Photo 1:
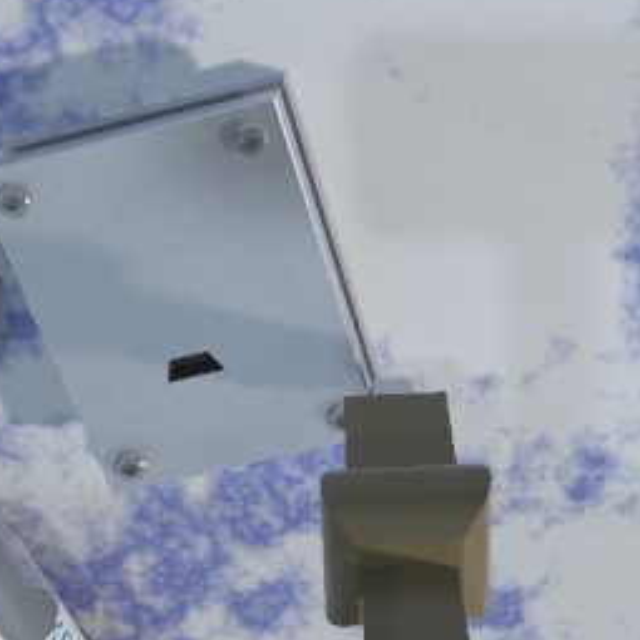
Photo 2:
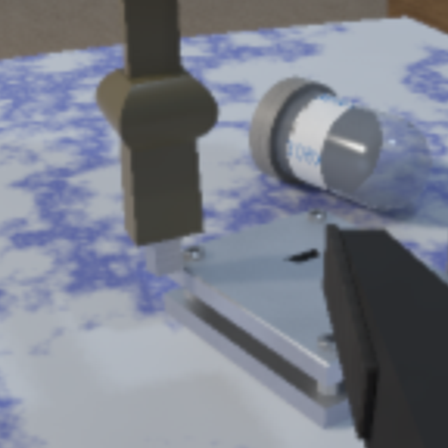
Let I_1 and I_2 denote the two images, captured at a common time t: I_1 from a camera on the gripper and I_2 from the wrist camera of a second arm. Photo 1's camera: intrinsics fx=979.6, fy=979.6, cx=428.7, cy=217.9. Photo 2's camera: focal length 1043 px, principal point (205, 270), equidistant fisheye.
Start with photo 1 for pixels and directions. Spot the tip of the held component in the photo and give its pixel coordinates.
(392, 387)
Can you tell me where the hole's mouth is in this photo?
(192, 366)
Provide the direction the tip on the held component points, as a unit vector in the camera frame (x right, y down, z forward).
[-0.08, -0.32, 0.94]
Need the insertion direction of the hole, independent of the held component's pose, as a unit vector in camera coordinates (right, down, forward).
[-0.03, -0.38, 0.93]
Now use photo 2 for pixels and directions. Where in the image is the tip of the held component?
(167, 270)
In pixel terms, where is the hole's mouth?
(305, 256)
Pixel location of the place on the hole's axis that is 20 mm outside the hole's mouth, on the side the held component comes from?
(307, 179)
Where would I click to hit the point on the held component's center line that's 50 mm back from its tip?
(152, 67)
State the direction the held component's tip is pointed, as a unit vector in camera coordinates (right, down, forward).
[0.04, 0.85, 0.52]
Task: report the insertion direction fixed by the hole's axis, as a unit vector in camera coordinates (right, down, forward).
[0.02, 0.89, 0.45]
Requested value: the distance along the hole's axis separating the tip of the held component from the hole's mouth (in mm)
0 mm
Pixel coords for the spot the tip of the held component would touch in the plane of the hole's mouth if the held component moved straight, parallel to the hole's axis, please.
(167, 272)
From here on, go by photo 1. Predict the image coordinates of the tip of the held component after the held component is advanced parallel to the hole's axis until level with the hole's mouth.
(392, 386)
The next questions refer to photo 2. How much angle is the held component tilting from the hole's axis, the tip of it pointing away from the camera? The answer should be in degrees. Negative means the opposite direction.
+4
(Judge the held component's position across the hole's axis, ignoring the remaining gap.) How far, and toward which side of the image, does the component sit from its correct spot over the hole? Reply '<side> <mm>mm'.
left 32mm
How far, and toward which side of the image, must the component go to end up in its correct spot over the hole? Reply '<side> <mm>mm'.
right 32mm
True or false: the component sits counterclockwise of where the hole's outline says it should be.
False.
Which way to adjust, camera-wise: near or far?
Far.
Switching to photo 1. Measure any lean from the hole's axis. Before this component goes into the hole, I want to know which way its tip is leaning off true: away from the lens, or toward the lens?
Away from the lens
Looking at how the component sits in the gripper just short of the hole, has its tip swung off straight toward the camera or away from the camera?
Its tip has swung 4° away from the camera.
